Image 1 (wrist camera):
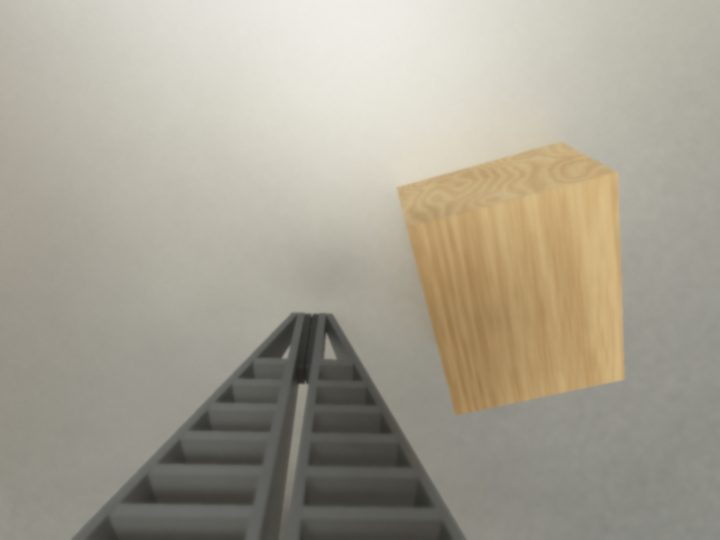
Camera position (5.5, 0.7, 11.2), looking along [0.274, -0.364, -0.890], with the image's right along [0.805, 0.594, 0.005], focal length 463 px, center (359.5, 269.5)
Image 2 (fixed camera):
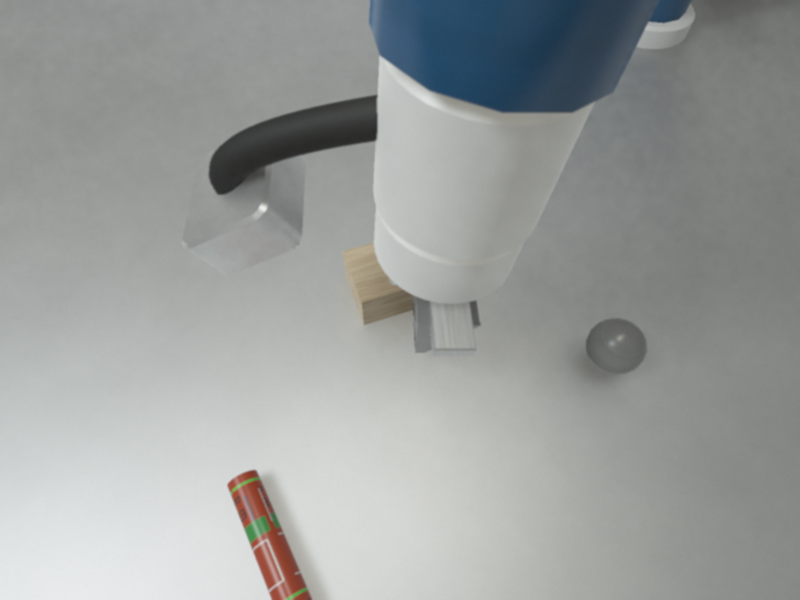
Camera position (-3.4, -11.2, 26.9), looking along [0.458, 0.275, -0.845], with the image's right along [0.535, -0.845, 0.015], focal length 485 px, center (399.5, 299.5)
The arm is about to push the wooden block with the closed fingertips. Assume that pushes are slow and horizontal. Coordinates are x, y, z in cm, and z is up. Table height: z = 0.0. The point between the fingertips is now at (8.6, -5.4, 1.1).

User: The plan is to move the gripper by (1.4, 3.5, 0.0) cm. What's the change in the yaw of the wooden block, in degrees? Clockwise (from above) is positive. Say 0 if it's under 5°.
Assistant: 20

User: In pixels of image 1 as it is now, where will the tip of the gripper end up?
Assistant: (441, 254)

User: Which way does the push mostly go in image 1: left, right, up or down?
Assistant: right
